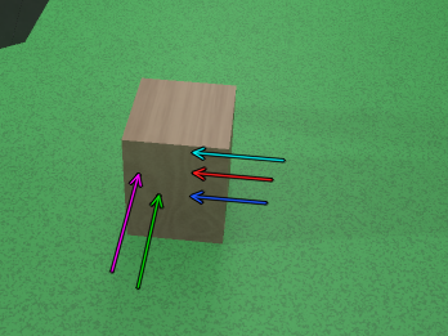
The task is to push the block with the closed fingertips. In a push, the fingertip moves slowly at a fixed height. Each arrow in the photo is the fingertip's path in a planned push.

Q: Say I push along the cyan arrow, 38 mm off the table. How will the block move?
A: It slides, and turns clockwise by about 25° (seen from above).
